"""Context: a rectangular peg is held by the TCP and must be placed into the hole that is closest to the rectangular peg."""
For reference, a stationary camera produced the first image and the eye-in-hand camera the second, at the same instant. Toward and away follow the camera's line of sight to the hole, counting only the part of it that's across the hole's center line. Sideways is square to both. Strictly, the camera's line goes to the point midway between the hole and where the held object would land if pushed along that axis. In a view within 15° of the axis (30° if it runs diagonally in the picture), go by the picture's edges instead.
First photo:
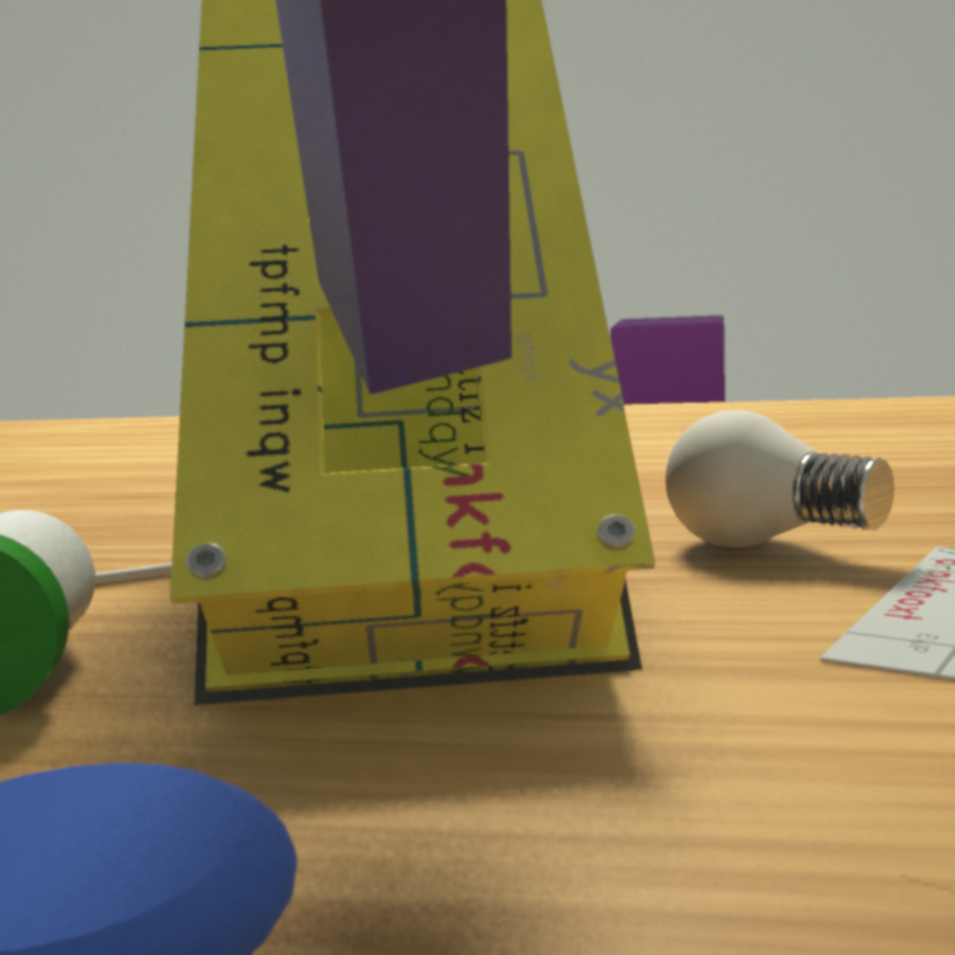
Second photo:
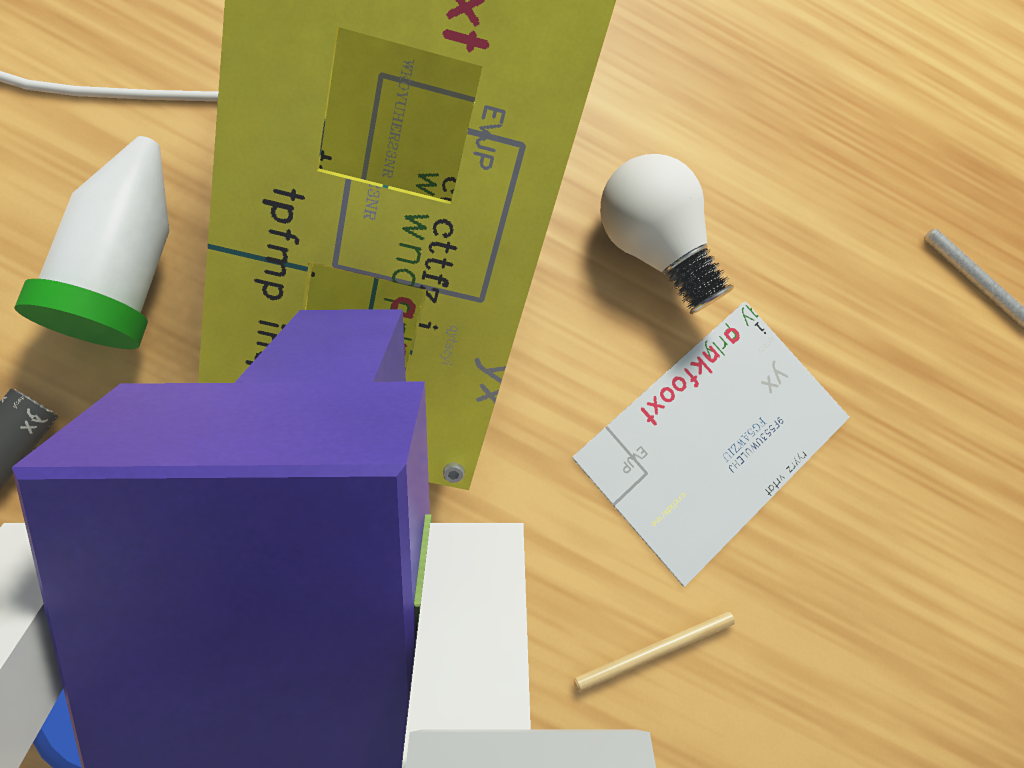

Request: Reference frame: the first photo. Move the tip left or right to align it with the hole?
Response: left

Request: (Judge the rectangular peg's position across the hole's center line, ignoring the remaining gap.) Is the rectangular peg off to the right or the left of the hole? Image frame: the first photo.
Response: It's off to the right.

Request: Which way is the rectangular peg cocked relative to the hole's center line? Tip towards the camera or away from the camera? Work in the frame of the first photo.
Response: towards

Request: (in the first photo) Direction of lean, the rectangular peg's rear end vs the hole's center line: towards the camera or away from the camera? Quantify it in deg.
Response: away, 11.0°

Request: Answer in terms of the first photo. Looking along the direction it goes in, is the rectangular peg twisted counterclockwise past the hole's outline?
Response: Yes.

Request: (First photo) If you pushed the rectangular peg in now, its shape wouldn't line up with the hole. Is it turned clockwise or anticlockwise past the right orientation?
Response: It's turned anticlockwise past it.

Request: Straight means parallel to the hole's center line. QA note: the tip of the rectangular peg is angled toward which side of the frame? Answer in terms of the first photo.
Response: Right

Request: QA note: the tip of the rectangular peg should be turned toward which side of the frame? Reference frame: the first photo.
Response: Left
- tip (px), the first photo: (411, 324)
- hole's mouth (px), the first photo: (400, 382)
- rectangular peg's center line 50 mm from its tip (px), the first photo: (385, 23)
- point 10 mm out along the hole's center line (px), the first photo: (398, 344)
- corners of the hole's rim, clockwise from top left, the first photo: (319, 311), (468, 302), (487, 460), (324, 471)
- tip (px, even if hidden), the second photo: (356, 373)
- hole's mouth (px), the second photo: (356, 340)
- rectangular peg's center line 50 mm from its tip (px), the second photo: (310, 468)
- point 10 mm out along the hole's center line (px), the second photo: (349, 360)
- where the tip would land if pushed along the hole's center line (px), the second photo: (366, 342)
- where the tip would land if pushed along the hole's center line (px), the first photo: (414, 381)

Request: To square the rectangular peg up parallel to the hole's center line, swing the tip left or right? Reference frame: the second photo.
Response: left

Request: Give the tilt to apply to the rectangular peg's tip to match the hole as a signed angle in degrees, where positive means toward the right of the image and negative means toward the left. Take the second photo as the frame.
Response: -3.1°
